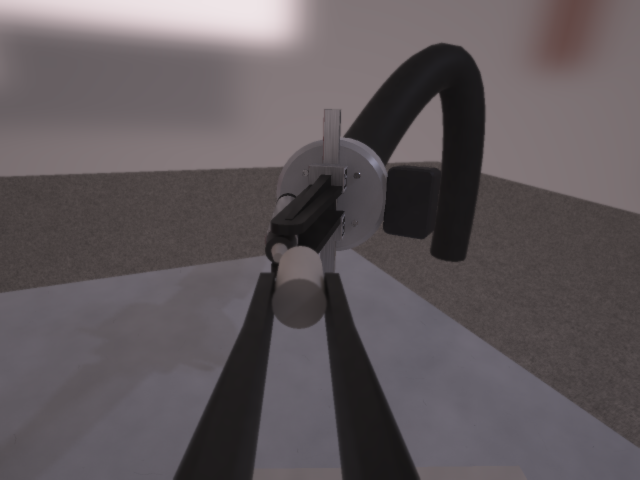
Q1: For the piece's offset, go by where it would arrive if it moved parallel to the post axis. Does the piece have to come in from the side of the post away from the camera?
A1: Yes
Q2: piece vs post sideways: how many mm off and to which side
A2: 9 mm, right
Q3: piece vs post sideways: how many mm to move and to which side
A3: 9 mm, left
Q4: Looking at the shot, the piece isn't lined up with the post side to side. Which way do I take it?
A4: Left
